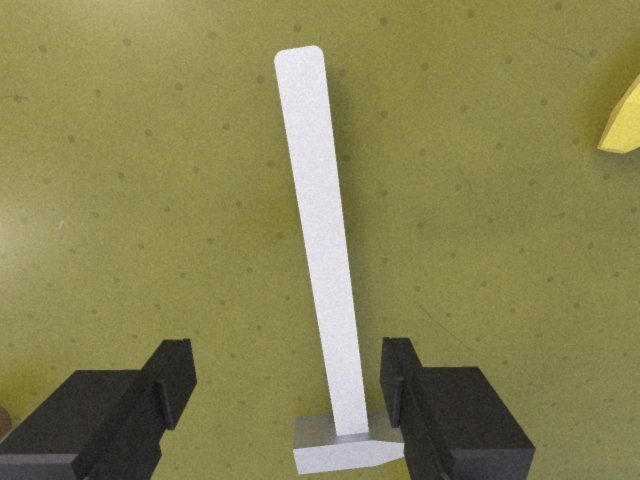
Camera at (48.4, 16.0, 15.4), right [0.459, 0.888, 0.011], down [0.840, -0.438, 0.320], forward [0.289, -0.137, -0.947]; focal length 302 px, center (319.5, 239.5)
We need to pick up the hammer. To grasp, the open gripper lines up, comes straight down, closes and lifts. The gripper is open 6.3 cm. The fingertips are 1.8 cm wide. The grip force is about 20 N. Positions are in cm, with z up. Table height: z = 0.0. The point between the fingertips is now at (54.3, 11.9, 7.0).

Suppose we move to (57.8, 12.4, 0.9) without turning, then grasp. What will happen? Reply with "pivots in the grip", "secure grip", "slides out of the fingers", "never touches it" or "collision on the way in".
secure grip
